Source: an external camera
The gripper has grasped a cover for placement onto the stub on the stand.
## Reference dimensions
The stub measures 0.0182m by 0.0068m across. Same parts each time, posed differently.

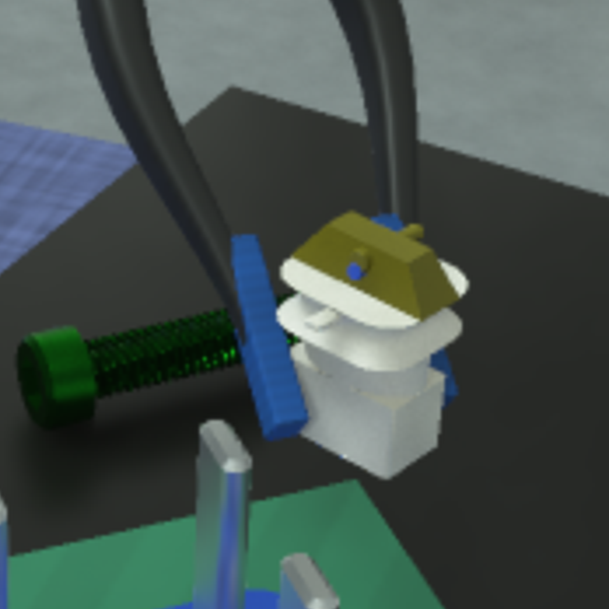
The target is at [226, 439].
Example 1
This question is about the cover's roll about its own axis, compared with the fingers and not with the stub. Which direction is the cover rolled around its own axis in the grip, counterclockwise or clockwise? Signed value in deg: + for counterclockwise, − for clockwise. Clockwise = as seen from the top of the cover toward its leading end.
28
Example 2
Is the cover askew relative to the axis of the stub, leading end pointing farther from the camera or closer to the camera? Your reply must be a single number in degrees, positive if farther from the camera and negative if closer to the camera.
-1
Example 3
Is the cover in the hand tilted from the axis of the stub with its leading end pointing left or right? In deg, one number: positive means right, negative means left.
-1
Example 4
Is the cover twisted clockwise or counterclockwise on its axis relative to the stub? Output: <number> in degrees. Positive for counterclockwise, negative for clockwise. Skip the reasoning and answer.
28
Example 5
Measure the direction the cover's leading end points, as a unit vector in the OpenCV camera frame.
[-0.13, 0.89, 0.44]
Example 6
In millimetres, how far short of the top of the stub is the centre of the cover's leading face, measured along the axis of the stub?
2.3 mm

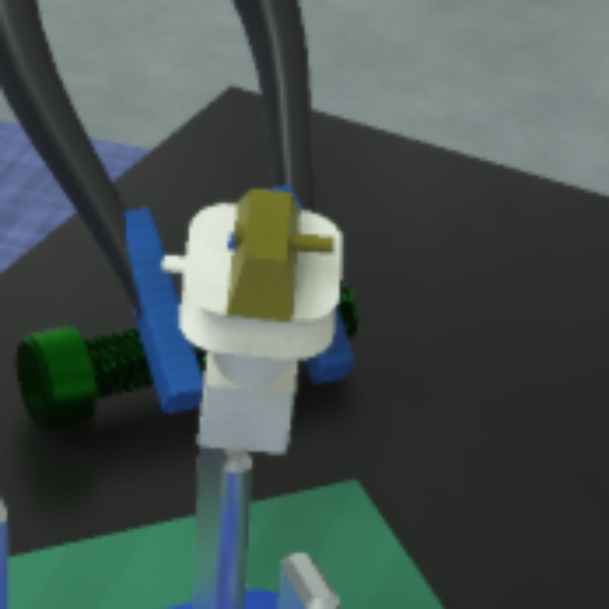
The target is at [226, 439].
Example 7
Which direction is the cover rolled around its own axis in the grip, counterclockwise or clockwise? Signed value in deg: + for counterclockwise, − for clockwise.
-24
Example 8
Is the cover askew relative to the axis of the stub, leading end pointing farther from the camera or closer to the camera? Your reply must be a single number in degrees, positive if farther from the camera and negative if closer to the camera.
9
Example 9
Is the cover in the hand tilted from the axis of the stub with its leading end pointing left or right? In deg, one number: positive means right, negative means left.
-3
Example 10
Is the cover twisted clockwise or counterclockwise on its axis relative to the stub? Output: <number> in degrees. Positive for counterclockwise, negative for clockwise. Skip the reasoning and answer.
-24
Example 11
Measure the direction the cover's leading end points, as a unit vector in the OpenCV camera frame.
[-0.17, 0.79, 0.59]
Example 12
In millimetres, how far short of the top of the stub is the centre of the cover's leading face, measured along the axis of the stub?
9.6 mm

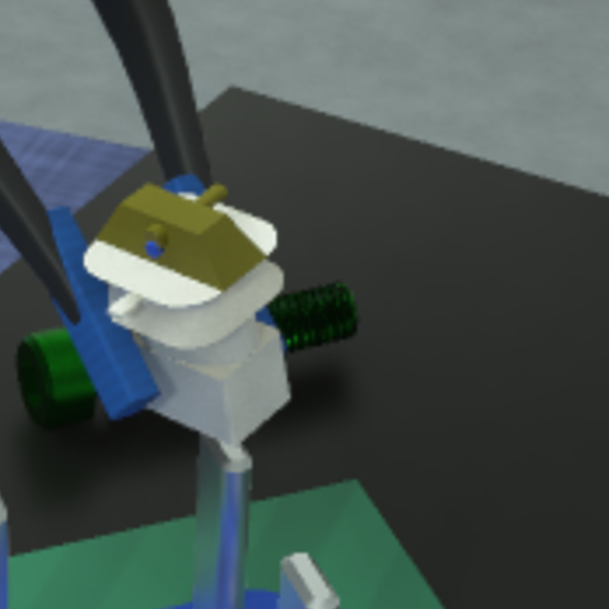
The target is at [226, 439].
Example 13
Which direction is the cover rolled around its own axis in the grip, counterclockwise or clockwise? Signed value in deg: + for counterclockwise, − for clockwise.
4
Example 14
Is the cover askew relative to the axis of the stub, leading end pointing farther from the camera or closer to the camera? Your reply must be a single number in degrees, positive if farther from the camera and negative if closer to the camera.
4
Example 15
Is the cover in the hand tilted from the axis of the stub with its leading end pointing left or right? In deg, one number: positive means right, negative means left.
10
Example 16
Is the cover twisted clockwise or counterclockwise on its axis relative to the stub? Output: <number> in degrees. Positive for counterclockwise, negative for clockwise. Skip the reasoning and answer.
28
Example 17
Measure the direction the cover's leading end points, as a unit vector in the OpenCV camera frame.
[0.07, 0.83, 0.55]
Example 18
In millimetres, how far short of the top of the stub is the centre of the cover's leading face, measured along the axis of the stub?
12.7 mm

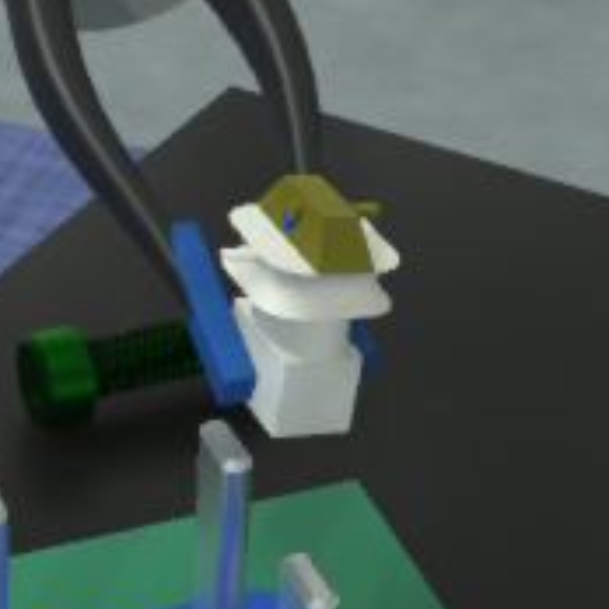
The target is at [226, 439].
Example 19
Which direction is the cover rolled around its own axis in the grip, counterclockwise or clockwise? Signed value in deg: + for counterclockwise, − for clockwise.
0
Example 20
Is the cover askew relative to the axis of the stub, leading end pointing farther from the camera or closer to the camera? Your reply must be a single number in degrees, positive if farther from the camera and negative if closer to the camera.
-8
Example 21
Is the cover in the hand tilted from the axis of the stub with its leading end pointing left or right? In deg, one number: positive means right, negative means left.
-6
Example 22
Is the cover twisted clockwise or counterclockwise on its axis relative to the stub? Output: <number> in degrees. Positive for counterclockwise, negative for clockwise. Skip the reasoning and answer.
0
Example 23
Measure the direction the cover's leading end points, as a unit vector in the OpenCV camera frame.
[-0.20, 0.92, 0.33]
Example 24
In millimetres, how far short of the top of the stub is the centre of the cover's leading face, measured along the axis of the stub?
3.3 mm

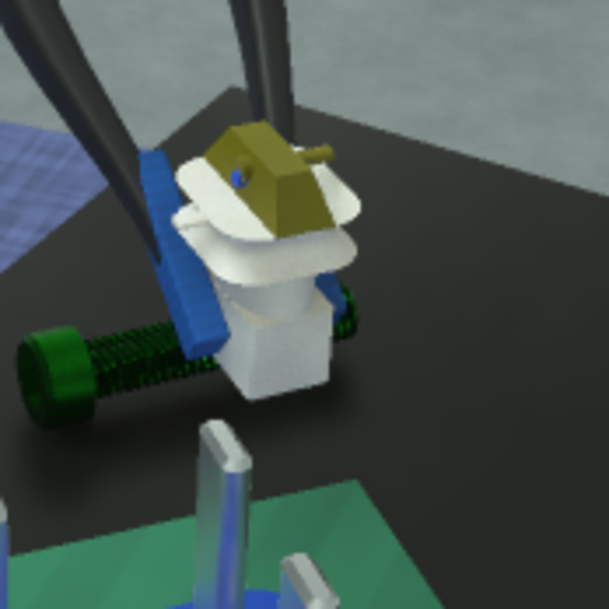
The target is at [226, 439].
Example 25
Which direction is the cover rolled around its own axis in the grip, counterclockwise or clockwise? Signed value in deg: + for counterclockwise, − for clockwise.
0
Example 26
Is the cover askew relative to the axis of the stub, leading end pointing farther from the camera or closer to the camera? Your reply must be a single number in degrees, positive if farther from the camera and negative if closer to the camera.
0
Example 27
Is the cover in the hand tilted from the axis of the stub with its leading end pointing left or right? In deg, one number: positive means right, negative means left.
0
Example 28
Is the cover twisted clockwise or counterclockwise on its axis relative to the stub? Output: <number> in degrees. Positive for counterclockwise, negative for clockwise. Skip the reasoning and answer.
4
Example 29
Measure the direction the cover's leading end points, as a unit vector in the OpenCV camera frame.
[-0.11, 0.88, 0.47]
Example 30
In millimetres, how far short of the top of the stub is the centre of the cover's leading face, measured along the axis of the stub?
23.2 mm
